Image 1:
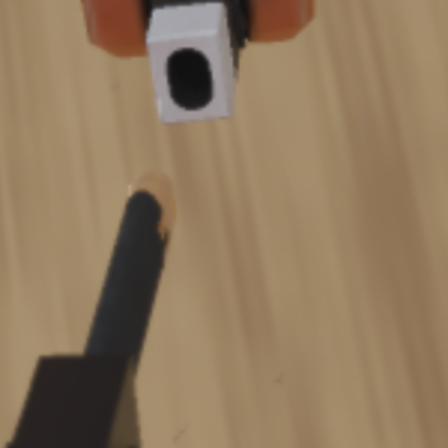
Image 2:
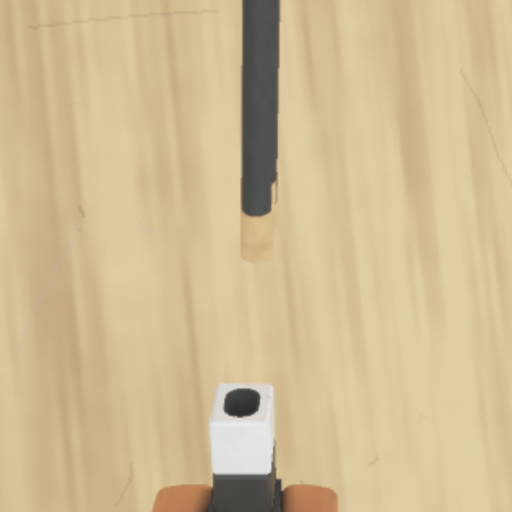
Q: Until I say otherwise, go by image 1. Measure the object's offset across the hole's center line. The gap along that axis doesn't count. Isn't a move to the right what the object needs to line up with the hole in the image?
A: Yes
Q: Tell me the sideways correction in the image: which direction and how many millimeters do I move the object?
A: Right, 1.2 mm
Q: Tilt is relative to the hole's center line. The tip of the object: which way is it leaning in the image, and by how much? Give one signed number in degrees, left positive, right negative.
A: -2.2°
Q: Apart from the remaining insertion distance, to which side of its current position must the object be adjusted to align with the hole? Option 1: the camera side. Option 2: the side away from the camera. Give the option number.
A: 1
